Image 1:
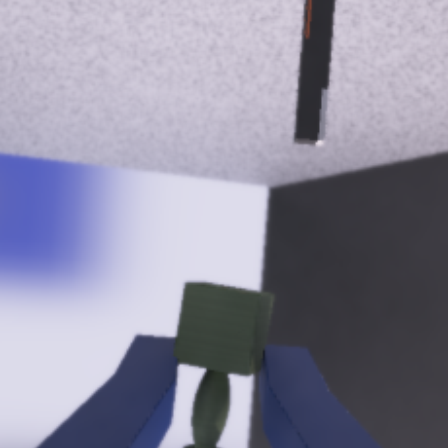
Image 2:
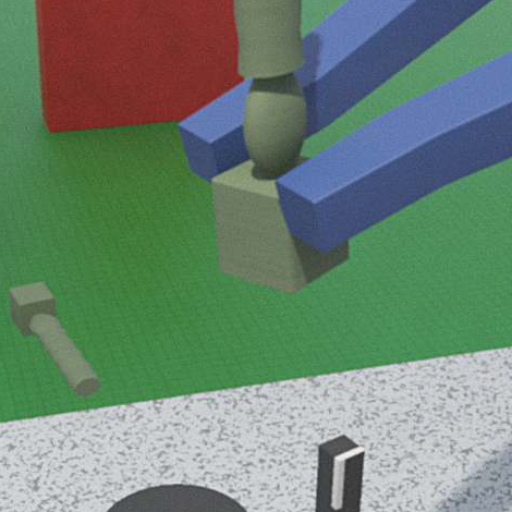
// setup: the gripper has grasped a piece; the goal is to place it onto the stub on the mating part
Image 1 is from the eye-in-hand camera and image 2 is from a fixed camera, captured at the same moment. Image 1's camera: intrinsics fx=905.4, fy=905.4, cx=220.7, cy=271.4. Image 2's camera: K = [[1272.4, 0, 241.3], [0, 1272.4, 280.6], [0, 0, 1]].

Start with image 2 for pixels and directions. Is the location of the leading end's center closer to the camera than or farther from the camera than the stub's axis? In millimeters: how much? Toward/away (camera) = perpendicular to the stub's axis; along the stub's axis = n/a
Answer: Farther, 8 mm

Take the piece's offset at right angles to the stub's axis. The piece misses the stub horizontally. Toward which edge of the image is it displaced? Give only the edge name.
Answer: left

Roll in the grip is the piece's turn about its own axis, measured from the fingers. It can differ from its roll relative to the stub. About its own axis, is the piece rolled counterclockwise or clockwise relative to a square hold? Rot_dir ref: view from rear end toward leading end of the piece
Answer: Counterclockwise

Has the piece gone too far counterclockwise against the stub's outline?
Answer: Yes

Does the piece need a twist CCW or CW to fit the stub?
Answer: It needs a 14° twist CW.

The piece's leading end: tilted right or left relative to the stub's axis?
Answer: Right

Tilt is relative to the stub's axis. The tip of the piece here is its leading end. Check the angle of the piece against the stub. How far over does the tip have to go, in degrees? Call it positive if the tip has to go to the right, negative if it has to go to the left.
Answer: -5°

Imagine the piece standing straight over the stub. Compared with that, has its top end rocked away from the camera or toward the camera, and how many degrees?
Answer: Away from the camera, 2 degrees.

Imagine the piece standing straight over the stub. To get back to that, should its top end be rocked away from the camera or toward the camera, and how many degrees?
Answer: Toward the camera, 2 degrees.
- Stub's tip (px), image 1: (308, 142)
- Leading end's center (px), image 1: (230, 287)
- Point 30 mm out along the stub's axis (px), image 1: (296, 293)
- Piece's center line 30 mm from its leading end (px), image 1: (206, 435)
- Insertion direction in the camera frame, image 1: [0.08, -1.00, 0.02]
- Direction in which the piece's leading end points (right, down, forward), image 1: [0.16, -0.99, -0.03]
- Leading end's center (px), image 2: (284, 265)
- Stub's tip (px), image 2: (341, 447)
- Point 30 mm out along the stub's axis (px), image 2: (351, 290)
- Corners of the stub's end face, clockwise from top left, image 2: (318, 444), (344, 433), (365, 450), (339, 461)
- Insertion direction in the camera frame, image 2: [-0.02, 0.88, 0.48]
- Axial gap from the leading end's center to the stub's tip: 30 mm
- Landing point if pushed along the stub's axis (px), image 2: (279, 417)
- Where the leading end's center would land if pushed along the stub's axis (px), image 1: (242, 139)

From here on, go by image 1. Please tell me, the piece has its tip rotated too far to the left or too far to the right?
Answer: Too far to the right.

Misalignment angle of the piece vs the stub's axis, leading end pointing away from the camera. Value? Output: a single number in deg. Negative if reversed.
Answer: -3

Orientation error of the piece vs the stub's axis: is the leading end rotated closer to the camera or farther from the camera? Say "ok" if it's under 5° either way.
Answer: ok

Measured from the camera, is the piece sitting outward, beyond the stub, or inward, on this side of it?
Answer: Outward

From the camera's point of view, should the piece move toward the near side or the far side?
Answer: Toward the near side.

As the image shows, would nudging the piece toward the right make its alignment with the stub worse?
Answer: No

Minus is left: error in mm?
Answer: -13 mm
